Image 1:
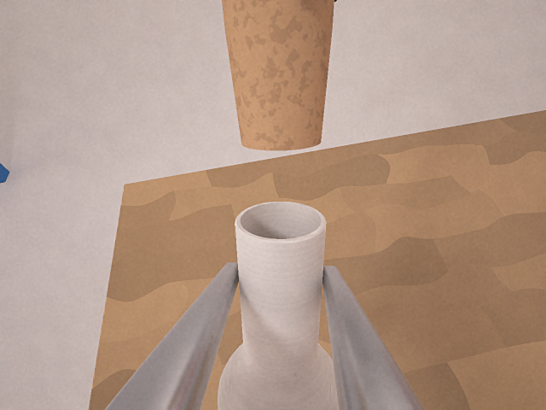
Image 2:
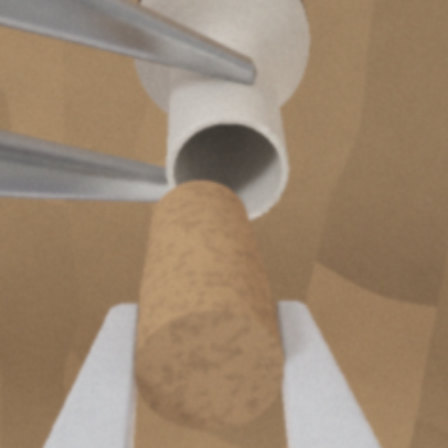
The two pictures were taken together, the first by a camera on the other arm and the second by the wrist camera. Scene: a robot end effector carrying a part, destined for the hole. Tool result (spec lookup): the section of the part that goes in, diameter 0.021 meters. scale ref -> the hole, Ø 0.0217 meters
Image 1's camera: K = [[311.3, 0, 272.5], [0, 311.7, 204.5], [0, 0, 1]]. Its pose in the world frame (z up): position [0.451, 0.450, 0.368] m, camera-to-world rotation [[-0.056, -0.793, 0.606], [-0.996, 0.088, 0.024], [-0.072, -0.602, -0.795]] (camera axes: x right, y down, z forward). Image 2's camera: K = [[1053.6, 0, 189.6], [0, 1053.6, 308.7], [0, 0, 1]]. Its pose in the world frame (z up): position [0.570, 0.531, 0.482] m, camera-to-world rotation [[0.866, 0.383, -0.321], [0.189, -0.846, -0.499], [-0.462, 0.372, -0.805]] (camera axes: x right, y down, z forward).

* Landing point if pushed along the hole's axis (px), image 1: (281, 228)
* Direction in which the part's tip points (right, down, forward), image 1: [0.03, 0.92, 0.38]
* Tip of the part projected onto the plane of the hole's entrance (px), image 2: (199, 167)

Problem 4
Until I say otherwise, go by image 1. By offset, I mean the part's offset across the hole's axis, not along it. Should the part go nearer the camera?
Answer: No
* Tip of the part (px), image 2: (200, 224)
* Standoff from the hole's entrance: 22.0 mm
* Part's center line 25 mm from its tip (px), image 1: (278, 12)
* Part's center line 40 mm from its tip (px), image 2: (208, 356)
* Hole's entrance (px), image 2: (227, 172)
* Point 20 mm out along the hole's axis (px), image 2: (230, 224)
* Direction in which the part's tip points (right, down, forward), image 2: [-0.03, -0.56, 0.83]
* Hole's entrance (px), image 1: (280, 218)

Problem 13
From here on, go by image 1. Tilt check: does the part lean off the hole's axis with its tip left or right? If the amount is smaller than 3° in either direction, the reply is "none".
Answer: none

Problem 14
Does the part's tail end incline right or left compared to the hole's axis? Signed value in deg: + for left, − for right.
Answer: 1
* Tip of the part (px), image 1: (281, 141)
